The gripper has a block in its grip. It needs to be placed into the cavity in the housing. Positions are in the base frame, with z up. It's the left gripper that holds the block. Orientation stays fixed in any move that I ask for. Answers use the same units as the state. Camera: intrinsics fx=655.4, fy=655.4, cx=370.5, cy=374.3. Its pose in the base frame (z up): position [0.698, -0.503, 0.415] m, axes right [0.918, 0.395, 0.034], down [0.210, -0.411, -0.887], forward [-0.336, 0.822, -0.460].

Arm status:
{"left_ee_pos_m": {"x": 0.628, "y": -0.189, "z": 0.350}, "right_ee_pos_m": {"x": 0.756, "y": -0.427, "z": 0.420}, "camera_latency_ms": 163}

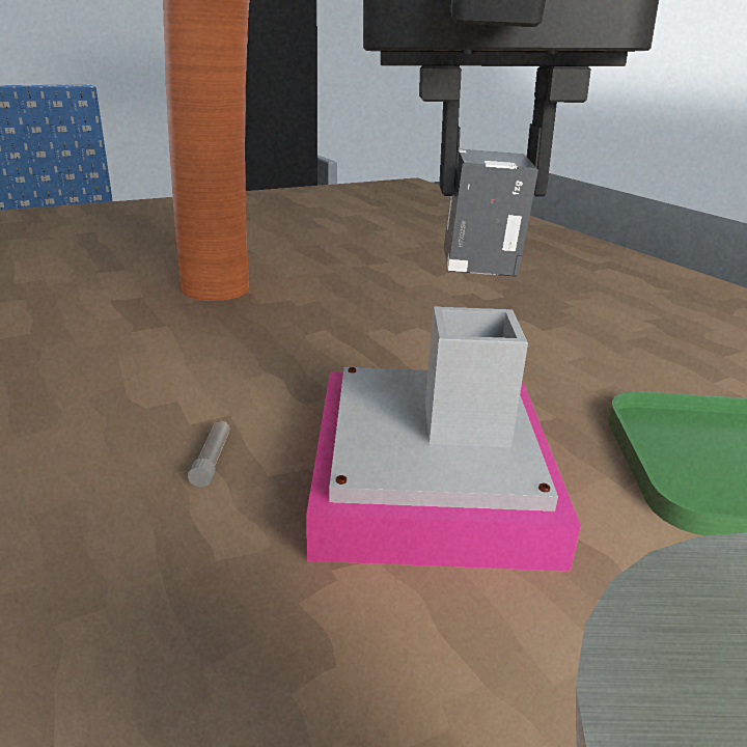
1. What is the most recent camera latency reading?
163 ms
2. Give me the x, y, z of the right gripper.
{"x": 0.756, "y": -0.427, "z": 0.420}
